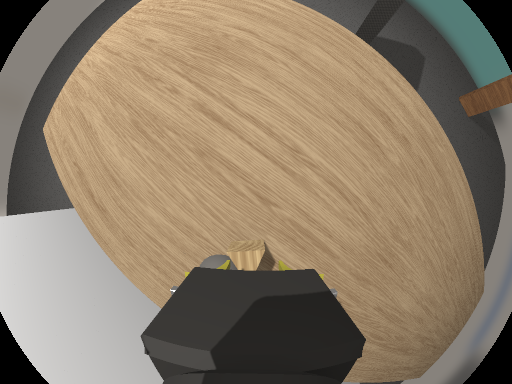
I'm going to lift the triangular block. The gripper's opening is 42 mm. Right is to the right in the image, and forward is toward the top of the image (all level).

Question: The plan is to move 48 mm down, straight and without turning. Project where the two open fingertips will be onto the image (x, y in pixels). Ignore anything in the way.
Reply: (236, 245) and (273, 246)

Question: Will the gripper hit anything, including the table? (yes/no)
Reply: yes

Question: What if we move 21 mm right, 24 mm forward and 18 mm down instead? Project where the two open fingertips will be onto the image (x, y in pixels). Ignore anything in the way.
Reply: (254, 232) and (298, 232)

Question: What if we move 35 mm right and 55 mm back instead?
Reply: (269, 311) and (310, 308)

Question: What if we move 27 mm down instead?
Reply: (233, 252) and (275, 253)

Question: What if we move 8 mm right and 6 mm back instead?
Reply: (239, 269) and (286, 269)

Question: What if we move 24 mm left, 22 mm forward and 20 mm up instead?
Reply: (194, 245) and (249, 248)

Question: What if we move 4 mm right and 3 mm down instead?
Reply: (235, 261) and (282, 262)
